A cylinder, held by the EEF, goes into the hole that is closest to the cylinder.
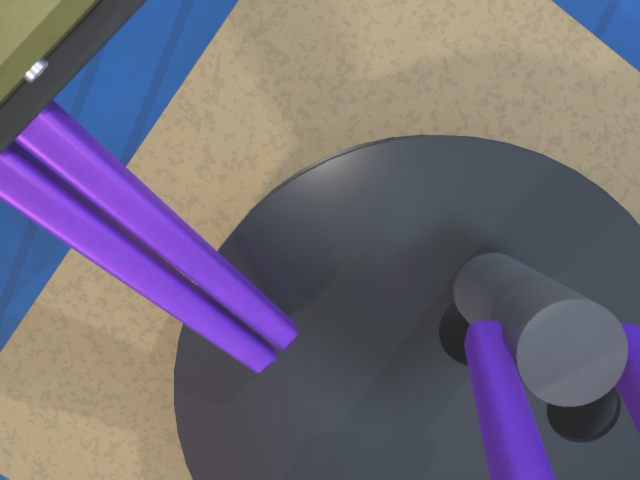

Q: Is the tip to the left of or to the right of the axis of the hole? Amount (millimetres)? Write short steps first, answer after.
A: Tip at (491, 290), hole at (476, 330)
Gap along the axis ≈ 1.6 mm
Pushed straight in, it lands at (489, 288)
Its miss has a component of 10.9 px right
Scale that way ≈ 3.5 px/mm
Offset = 10.9 / 3.5 = 3.1 mm
=> right, 3.1 mm

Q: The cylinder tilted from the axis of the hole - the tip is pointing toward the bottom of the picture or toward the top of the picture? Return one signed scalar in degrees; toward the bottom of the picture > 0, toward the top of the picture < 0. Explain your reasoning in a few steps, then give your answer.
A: Tip at (491, 290)
50 mm back along its center line: (562, 346)
If it were straight, that would be at (561, 353)
The difference has a component of 7.3 px toward the top of the picture
At about 4.79 px/mm, that's 7.3 / 4.79 = 1.5 mm
Its back end leans asin(1.5 / 50) = 2° that way, so its tip points toward the bottom of the picture
=> +2

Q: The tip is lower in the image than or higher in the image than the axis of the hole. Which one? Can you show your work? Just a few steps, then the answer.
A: Tip at (491, 290), hole at (476, 330)
Gap along the axis ≈ 1.6 mm
Pushed straight in, it lands at (489, 288)
Its miss has a component of 41.4 px toward the top of the picture
Scale that way ≈ 3.39 px/mm
Offset = 41.4 / 3.39 = 12.2 mm
=> higher

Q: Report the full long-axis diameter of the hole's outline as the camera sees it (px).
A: 77 px

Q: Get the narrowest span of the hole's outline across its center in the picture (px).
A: 72 px

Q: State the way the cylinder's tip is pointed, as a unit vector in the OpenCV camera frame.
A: [-0.01, -0.14, 0.99]

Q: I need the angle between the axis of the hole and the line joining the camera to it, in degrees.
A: 23°

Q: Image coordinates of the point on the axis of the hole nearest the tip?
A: (478, 332)
